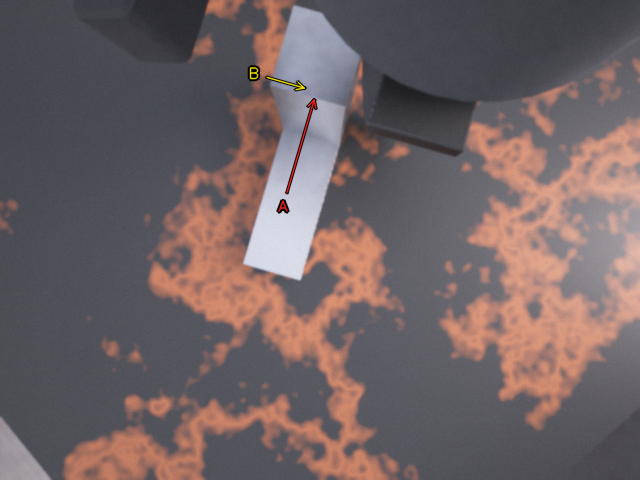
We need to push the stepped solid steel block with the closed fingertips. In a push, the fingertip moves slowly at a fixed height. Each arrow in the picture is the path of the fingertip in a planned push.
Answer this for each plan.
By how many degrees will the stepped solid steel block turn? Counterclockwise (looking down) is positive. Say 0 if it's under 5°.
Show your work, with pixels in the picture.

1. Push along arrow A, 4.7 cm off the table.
Center of mass: [311, 124]
Path: [286, 192] to [314, 99]
Looking along the push, its line passes 0.1 cm right of the center of mass.
That leaves almost no lever to turn it.
Answer: 0
